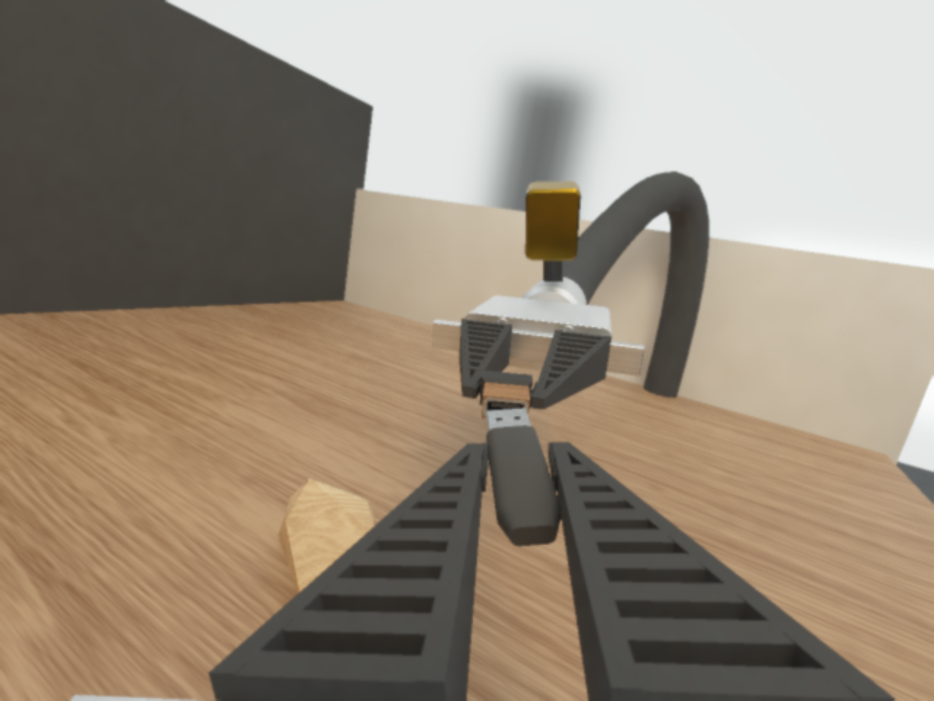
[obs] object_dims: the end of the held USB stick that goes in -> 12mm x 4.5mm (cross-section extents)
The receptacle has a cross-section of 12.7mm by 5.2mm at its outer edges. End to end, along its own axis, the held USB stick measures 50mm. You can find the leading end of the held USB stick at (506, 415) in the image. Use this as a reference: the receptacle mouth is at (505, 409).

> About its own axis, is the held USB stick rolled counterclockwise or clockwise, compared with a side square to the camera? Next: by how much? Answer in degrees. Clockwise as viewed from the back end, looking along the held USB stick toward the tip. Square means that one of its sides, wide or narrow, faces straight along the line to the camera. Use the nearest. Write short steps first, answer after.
Across its tip, its midline runs from (486, 417) to (525, 414)
Square to the camera, that would run from (487, 420) to (525, 411)
So it's rolled about 9° clockwise
Answer: Clockwise, 9 degrees
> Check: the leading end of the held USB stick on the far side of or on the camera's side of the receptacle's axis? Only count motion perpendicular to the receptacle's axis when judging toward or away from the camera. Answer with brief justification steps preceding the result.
Tip at (506, 415), receptacle at (505, 409)
Gap along the axis ≈ 13.8 mm
Pushed straight in, it lands at (506, 399)
Its miss has a component of 10.2 px towards the camera
Scale that way ≈ 2.78 px/mm
Offset = 10.2 / 2.78 = 3.7 mm
Answer: Camera's side
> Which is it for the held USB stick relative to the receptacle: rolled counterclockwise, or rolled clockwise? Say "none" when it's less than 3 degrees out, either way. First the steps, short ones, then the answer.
Across its tip, its midline runs from (486, 417) to (525, 414)
Matched to the receptacle, that would run from (486, 415) to (525, 416)
So it's rolled about 7° counterclockwise
Answer: Counterclockwise
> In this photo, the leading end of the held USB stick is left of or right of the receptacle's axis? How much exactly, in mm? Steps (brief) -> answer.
Tip at (506, 415), receptacle at (505, 409)
Gap along the axis ≈ 13.8 mm
Pushed straight in, it lands at (506, 399)
Its miss has a component of 0.9 px right
Scale that way ≈ 3.0 px/mm
Offset = 0.9 / 3.0 = 0.3 mm
Answer: Right, 0.3 mm
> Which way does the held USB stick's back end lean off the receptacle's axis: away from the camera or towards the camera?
Away
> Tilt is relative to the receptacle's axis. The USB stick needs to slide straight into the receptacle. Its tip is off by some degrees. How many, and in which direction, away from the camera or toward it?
6 degrees, toward the camera.
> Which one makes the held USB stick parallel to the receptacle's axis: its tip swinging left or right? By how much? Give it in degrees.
Right, 7 degrees
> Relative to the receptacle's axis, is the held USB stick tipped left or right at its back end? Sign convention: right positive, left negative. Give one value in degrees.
7
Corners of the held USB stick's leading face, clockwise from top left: (486, 410), (525, 407), (526, 420), (487, 423)
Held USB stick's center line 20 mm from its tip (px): (514, 453)
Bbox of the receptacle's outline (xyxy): [486, 400, 525, 418]
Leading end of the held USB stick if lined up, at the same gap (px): (505, 426)
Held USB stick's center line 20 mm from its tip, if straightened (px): (505, 446)
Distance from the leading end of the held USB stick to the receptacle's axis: 3.7 mm
